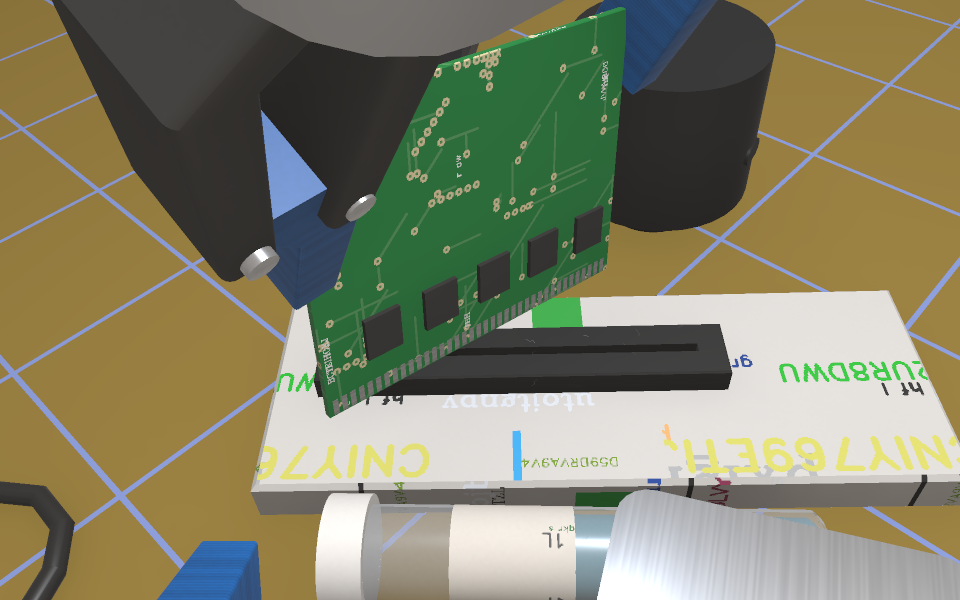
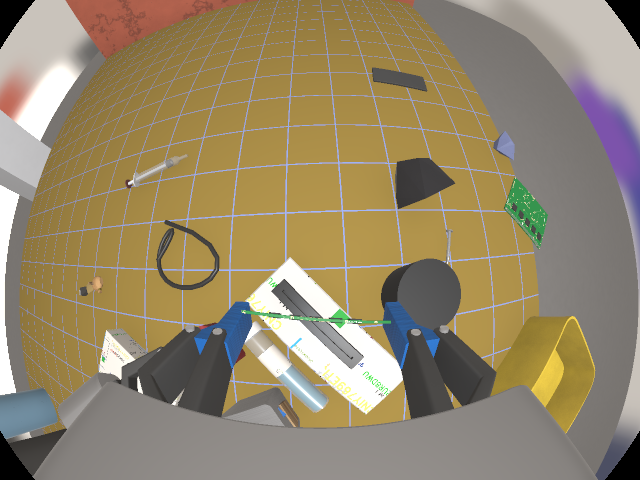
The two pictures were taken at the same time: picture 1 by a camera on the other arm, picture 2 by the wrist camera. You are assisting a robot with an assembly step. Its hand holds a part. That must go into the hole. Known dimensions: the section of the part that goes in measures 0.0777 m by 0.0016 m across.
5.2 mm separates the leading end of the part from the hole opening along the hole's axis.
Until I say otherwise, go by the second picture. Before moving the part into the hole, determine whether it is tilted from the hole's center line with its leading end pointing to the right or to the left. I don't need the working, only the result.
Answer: left
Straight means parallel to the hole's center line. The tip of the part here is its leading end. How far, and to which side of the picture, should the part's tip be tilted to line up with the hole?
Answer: 7° to the right
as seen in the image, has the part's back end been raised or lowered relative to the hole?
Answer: it's been raised.
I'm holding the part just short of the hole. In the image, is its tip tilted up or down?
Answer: Down
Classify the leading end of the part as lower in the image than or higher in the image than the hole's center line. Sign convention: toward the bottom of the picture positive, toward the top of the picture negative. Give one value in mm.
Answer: -6.4
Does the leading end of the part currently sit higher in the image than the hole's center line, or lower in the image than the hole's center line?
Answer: higher
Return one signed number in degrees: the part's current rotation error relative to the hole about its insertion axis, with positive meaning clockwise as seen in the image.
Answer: -41
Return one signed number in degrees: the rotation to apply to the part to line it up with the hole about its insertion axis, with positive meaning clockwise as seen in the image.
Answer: 41
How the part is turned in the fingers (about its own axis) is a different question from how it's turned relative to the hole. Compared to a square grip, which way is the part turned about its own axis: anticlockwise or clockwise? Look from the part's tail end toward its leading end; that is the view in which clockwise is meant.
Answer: clockwise
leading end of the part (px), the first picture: [480, 334]
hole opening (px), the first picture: [520, 350]
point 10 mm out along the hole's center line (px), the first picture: [520, 319]
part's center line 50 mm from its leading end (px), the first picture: [475, 121]
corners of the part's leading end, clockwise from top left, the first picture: [333, 410], [596, 269], [601, 271], [337, 415]
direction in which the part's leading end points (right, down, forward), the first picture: [0.02, 0.80, 0.59]
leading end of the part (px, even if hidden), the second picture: [309, 318]
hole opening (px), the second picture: [317, 325]
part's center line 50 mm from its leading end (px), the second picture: [316, 319]
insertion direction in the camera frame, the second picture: [0.01, 0.23, 0.97]
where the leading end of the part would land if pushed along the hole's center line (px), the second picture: [310, 317]
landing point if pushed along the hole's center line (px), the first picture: [481, 350]
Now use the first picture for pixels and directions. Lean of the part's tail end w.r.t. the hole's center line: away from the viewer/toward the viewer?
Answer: away
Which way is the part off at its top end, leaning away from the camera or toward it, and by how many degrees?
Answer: Away from the camera, 9°
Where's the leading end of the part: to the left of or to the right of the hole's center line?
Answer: left
